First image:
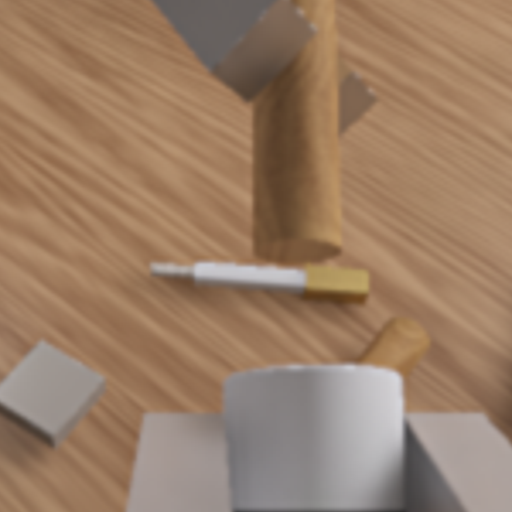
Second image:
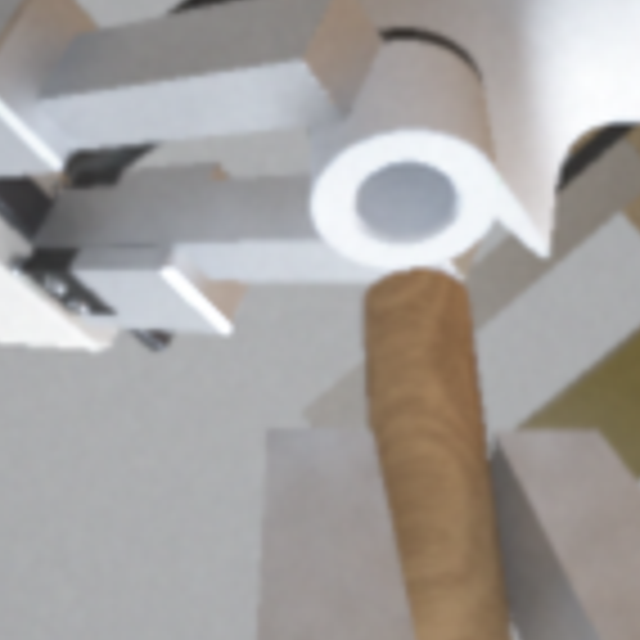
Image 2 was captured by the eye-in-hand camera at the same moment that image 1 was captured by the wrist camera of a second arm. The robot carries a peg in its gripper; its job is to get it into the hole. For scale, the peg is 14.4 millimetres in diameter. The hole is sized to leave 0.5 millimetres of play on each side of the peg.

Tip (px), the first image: [297, 252]
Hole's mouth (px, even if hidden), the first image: [310, 379]
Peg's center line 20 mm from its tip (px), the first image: [294, 138]
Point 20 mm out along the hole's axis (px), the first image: [308, 257]
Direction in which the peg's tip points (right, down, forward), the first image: [0.00, 0.99, -0.16]
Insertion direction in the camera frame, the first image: [0.00, 0.99, -0.16]
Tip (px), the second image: [415, 303]
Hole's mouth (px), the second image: [405, 204]
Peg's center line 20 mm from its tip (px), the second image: [425, 424]
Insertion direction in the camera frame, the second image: [0.00, -0.79, 0.62]
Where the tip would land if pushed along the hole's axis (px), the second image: [405, 194]
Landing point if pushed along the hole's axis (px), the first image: [299, 380]
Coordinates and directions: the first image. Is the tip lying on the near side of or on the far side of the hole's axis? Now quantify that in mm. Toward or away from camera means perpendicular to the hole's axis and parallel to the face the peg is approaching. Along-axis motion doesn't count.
1 mm to the far side
